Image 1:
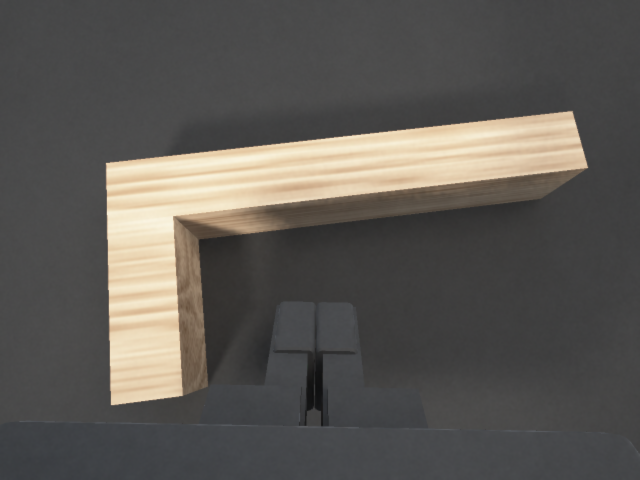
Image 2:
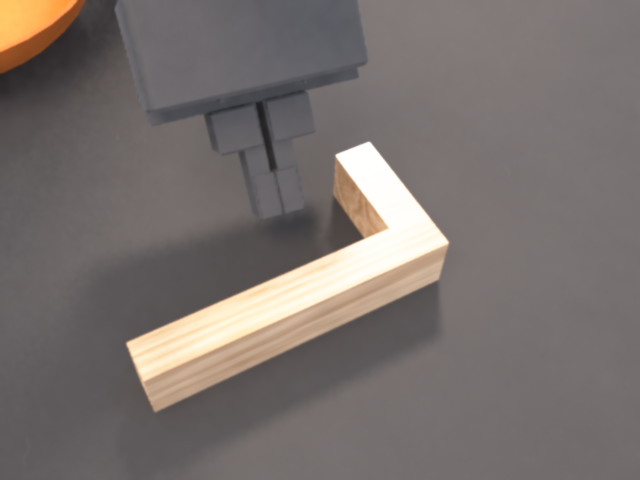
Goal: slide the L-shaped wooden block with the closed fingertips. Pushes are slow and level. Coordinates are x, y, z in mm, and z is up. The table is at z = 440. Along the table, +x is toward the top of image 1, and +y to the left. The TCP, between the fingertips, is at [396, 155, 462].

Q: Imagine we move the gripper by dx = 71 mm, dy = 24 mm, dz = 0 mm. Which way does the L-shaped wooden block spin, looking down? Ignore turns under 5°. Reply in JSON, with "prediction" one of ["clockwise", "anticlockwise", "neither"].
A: {"prediction": "clockwise"}

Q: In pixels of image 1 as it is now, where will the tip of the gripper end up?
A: [240, 106]

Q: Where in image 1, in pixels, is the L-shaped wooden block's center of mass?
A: [299, 214]

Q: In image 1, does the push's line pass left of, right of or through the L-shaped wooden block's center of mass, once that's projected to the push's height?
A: Left of it
